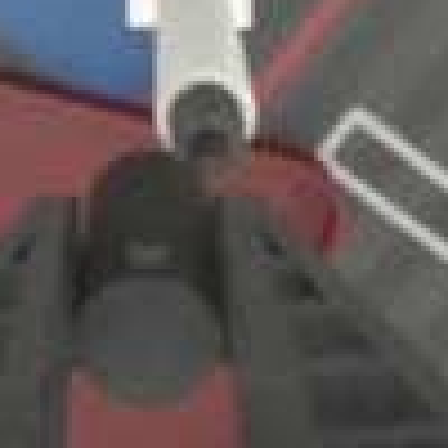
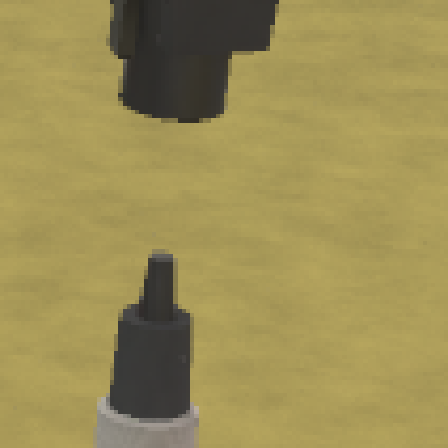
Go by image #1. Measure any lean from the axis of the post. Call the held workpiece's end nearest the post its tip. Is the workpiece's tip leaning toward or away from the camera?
It's leaning toward the camera.
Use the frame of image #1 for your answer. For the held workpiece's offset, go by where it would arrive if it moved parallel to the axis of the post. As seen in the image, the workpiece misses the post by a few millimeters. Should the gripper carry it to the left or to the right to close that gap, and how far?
To the right, 8.2 mm
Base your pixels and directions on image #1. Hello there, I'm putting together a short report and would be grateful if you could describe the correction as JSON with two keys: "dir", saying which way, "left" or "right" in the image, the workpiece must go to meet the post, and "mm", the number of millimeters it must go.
{"dir": "right", "mm": 8.2}
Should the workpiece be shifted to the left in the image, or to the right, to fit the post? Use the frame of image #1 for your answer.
It should be shifted to the right.
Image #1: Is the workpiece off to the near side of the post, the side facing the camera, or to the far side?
near
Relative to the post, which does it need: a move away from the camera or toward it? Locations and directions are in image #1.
away
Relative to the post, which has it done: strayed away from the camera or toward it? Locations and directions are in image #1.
toward
